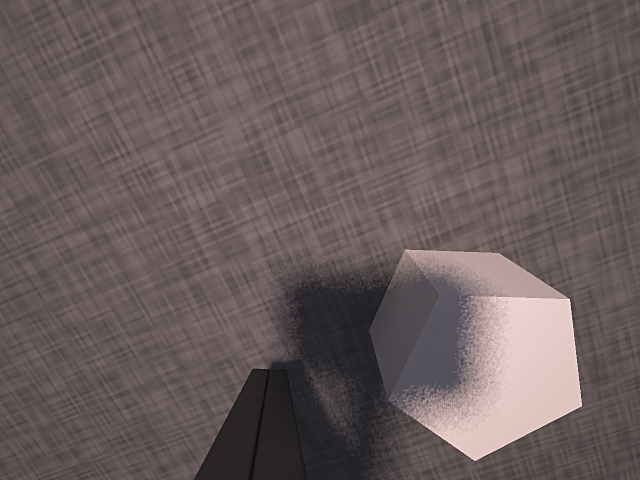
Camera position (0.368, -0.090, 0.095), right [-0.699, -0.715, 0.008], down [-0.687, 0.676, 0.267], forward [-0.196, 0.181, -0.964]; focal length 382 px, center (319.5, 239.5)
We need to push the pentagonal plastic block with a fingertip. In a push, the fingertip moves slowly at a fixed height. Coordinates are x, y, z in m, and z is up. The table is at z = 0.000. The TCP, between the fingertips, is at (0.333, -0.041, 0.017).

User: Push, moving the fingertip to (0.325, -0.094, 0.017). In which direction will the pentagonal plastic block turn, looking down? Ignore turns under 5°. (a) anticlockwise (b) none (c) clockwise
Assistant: c

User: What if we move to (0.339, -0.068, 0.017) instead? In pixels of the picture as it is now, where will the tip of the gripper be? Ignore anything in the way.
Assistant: (334, 303)

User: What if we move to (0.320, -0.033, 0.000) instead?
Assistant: (290, 397)

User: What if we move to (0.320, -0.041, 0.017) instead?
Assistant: (310, 423)
